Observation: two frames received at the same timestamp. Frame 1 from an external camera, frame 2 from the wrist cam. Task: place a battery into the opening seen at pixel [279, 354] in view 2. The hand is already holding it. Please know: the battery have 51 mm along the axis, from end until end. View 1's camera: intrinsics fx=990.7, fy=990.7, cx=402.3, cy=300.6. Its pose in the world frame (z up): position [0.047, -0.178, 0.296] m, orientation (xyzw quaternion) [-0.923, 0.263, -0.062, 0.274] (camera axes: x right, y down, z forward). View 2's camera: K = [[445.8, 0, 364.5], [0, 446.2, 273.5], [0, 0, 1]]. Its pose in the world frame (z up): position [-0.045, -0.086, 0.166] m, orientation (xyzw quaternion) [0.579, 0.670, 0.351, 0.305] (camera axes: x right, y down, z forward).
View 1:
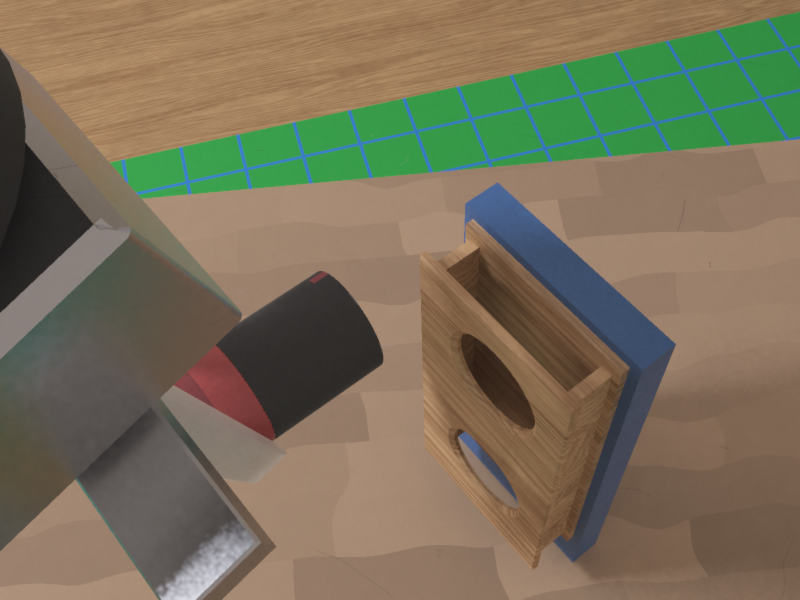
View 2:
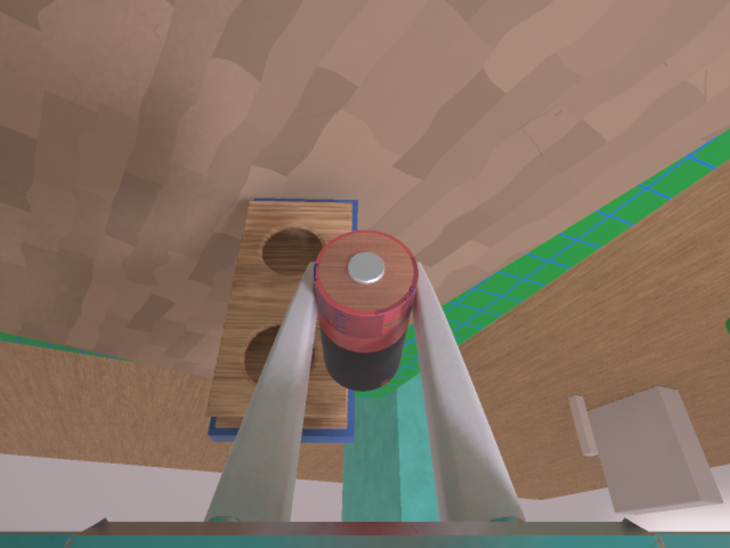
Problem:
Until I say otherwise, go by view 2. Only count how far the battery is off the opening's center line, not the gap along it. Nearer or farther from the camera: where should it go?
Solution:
farther
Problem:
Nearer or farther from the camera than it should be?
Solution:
nearer
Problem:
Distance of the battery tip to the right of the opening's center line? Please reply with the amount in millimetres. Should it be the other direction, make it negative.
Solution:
29.0
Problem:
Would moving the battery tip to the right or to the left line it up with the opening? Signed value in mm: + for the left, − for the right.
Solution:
29.0
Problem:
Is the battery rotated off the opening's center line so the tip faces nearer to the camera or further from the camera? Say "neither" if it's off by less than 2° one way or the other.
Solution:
neither
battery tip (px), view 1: (350,318)
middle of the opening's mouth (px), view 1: (491,385)
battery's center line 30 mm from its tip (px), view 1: (240,391)
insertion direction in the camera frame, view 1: [0.79, -0.53, 0.31]
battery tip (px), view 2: (362,354)
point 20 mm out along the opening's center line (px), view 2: (271,329)
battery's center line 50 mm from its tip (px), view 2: (366,269)
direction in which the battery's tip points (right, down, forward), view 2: [-0.02, 0.57, 0.82]
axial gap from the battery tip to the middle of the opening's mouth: 16.4 mm
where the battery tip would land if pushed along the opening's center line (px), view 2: (361,373)
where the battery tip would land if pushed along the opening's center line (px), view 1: (406,280)
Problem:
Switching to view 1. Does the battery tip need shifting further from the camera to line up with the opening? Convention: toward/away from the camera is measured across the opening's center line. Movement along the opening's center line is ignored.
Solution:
no
